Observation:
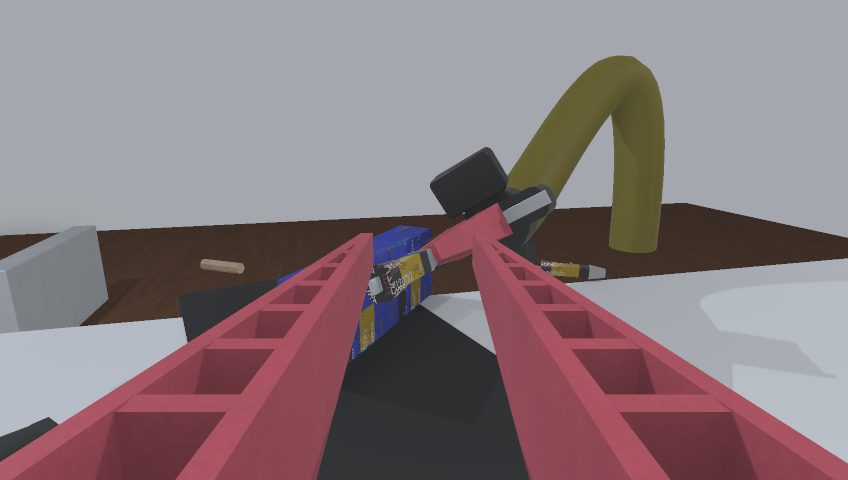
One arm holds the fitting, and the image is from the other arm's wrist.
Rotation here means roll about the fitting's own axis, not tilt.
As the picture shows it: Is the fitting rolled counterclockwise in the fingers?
No
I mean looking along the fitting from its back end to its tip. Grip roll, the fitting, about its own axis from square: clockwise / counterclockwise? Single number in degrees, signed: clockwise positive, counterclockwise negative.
-13
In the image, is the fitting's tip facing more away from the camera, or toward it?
Toward
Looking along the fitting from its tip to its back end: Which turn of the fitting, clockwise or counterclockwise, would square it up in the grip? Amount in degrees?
13° counterclockwise
